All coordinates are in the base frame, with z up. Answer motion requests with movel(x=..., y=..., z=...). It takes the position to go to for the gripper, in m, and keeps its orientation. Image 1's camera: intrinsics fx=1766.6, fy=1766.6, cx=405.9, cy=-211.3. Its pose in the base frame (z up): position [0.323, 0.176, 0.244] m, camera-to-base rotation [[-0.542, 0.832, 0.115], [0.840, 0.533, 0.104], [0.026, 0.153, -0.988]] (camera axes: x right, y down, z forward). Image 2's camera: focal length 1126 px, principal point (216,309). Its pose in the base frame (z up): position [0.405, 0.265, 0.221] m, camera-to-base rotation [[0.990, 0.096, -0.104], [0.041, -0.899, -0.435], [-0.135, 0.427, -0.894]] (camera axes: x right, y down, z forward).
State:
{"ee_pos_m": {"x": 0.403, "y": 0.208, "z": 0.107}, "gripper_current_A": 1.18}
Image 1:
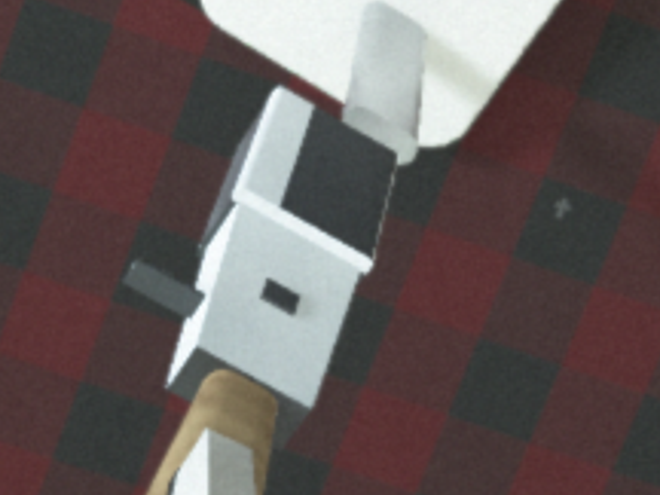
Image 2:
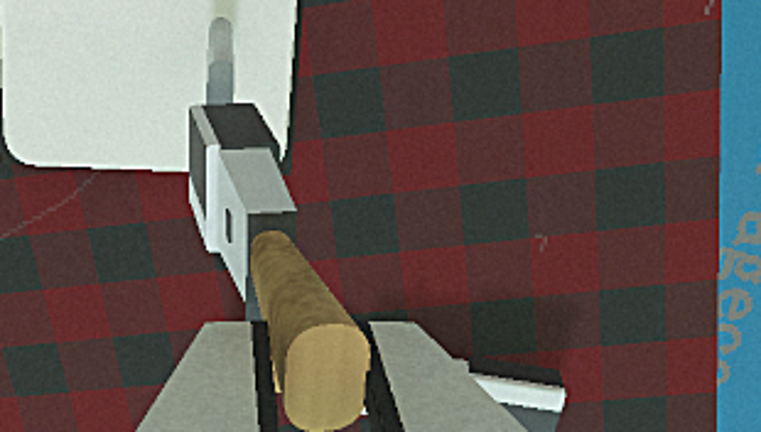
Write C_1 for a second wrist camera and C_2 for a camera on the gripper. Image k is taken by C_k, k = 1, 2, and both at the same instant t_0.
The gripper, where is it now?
{"x": 0.403, "y": 0.208, "z": 0.107}

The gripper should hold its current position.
movel(x=0.403, y=0.208, z=0.107)
